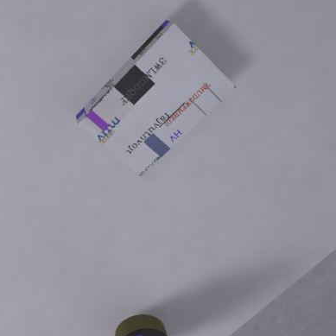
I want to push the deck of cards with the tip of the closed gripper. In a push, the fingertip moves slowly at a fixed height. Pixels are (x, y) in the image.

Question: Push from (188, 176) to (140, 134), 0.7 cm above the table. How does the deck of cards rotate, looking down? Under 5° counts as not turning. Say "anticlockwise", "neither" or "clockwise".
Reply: clockwise
